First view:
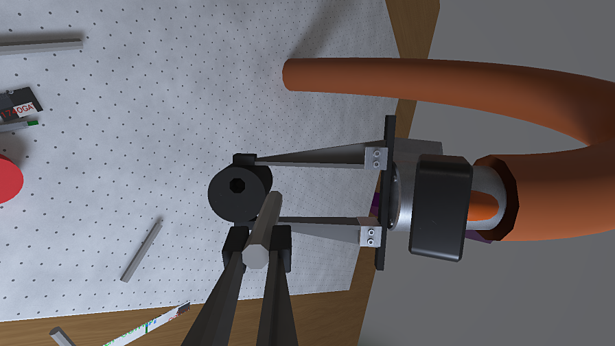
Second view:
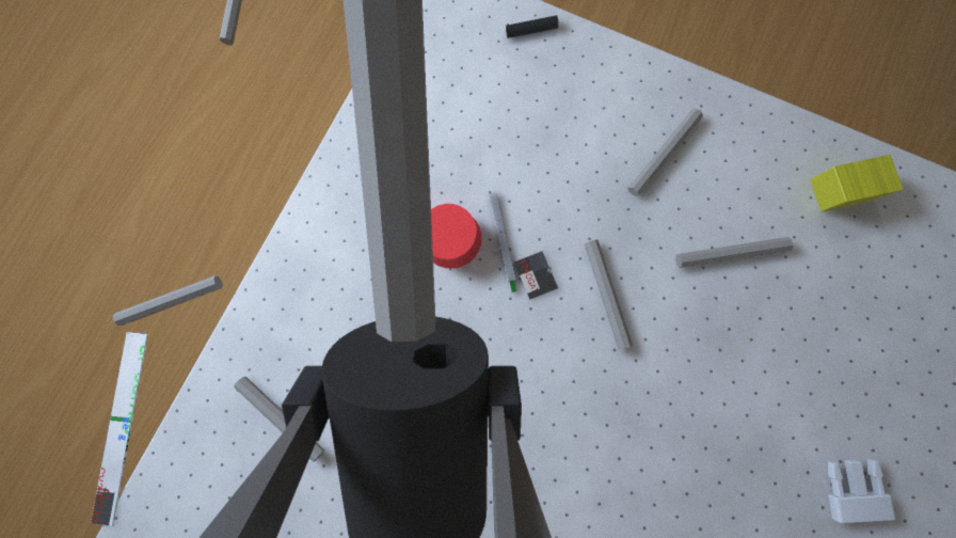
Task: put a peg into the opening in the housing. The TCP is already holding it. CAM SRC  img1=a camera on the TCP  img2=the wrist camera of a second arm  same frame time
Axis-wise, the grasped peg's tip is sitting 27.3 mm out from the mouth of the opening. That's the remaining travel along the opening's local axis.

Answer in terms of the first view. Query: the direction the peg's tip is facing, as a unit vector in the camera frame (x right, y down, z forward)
[-0.02, -0.19, 0.98]
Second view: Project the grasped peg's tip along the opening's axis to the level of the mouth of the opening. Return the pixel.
[415, 440]
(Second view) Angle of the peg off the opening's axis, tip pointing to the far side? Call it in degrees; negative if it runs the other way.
0
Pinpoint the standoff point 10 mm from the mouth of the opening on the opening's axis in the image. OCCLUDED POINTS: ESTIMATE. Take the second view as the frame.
[433, 323]
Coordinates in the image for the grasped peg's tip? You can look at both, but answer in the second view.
[407, 326]
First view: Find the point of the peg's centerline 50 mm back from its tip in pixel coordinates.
[266, 225]
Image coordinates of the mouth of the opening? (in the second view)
[435, 356]
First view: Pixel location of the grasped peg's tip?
[274, 198]
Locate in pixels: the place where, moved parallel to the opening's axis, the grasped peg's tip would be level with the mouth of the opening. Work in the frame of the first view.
[277, 188]
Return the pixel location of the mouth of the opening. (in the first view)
[237, 185]
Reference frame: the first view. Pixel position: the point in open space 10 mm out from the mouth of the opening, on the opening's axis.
[234, 188]
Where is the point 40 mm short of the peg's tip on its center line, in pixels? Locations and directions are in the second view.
[390, 93]
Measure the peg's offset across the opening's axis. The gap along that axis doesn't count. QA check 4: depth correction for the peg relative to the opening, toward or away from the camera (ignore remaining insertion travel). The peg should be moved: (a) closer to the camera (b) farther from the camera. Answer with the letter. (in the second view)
b
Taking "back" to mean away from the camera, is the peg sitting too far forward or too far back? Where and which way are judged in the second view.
too far forward
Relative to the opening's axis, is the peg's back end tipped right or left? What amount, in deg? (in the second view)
0°
